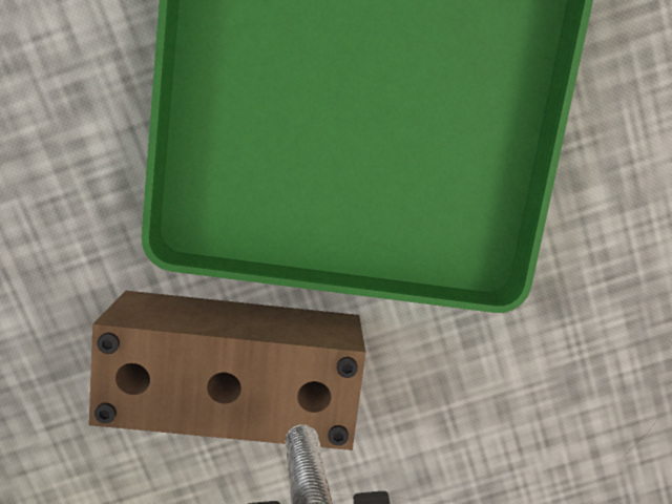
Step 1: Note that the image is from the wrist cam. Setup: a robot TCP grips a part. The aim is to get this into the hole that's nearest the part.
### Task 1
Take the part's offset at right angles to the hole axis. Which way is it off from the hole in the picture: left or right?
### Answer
Left

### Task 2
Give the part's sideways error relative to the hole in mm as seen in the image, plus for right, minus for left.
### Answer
-3 mm

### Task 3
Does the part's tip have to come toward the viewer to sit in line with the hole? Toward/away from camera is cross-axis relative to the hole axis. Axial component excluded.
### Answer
Yes

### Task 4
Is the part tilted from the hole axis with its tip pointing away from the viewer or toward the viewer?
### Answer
Away

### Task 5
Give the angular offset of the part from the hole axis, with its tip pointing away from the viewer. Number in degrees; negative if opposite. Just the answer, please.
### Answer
+4

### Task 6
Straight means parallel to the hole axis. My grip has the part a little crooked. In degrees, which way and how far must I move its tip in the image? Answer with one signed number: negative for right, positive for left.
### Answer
-5°

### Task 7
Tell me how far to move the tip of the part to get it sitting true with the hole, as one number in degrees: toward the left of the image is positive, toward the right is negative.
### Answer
-5°
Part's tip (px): (301, 439)
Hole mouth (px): (314, 396)
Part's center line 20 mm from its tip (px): (306, 471)
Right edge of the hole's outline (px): (331, 397)
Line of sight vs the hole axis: 26°
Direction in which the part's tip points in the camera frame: [-0.12, -0.16, 0.98]
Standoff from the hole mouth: 0.024 m
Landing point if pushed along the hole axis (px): (303, 402)
